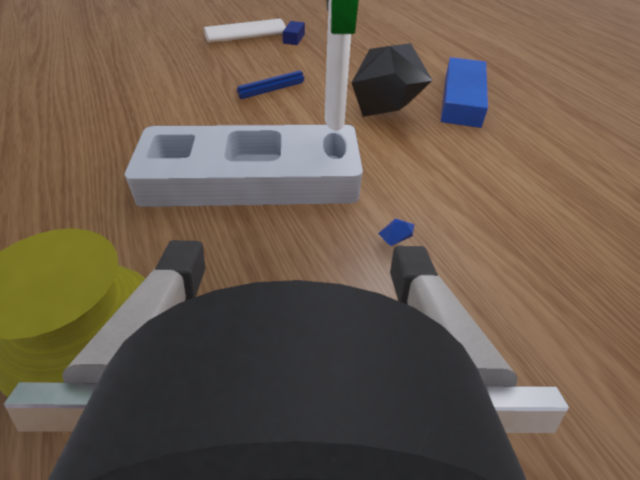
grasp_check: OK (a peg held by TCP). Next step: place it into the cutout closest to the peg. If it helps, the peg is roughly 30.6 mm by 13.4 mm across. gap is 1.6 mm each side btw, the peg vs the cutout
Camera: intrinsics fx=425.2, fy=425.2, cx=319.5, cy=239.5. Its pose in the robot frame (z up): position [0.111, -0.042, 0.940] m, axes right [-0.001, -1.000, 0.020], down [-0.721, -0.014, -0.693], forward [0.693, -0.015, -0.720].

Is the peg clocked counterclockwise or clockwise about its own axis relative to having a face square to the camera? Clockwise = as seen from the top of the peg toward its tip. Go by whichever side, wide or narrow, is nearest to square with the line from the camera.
counterclockwise
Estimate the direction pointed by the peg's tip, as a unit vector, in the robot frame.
[0.00, 0.00, -1.00]
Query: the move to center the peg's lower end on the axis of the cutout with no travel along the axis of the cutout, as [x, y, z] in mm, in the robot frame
[-1.0, -0.8, 0.0]
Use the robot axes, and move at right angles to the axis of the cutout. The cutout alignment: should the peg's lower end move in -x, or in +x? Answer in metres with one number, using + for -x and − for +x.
0.0010
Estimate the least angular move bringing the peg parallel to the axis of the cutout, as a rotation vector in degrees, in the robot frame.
[0, 0, 0]
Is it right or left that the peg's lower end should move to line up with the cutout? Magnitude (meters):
right, 0.0009 m
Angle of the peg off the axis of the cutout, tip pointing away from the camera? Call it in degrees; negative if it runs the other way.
0.0
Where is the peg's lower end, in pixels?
(334, 118)
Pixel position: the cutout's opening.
(334, 144)
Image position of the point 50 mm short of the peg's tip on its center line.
(338, 43)
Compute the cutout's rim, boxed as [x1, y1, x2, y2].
[322, 131, 346, 158]
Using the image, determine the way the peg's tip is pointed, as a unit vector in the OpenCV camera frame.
[-0.02, 0.69, 0.72]
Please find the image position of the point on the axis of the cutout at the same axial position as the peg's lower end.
(335, 119)
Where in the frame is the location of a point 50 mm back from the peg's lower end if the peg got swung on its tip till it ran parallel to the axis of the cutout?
(338, 43)
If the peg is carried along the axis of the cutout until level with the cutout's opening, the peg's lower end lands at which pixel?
(333, 143)
